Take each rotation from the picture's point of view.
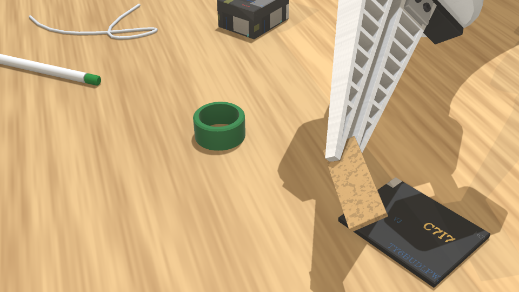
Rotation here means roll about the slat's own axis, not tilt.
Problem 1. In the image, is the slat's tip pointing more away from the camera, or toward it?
toward

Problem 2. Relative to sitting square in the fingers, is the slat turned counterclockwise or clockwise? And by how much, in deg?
20 deg clockwise
